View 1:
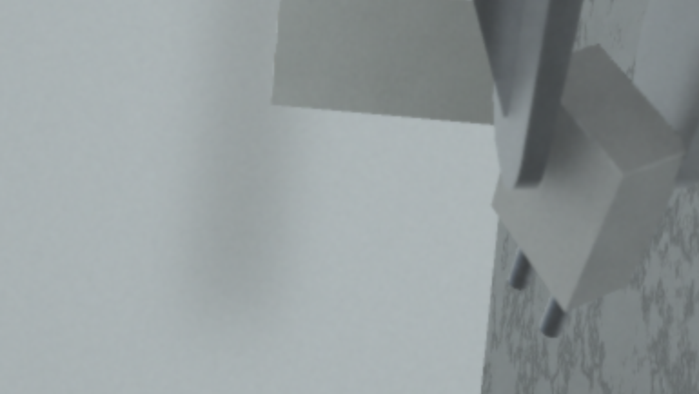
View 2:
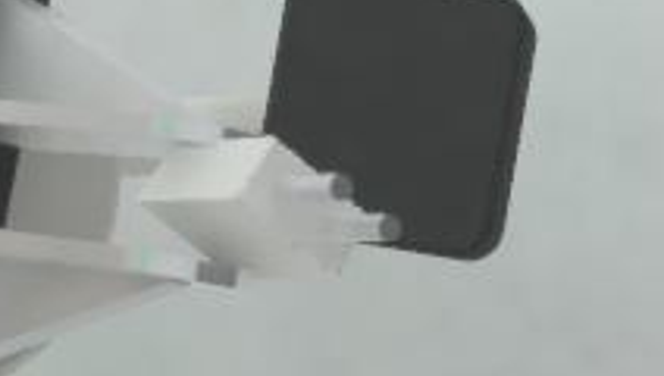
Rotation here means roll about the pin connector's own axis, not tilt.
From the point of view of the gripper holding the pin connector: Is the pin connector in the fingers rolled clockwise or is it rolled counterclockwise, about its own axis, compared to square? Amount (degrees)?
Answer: 25° counterclockwise
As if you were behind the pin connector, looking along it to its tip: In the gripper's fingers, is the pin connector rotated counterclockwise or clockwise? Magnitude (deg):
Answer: 25° counterclockwise
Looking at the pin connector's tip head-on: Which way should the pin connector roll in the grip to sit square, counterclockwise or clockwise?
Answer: Counterclockwise
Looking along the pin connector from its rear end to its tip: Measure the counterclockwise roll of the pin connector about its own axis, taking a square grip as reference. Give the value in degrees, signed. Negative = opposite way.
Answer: 25
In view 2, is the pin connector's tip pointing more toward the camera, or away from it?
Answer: Toward
